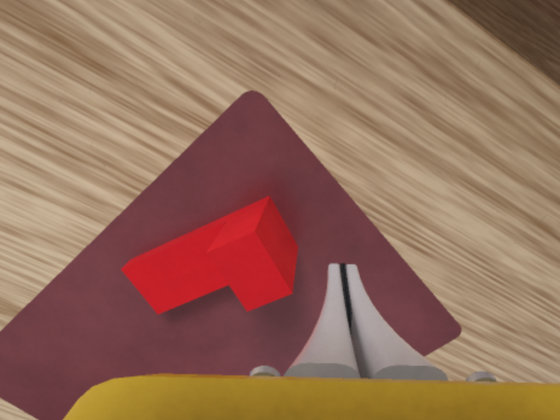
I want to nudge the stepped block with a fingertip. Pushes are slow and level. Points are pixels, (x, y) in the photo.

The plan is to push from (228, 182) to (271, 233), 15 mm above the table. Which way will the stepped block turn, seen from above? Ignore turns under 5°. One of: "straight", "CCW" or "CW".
CW
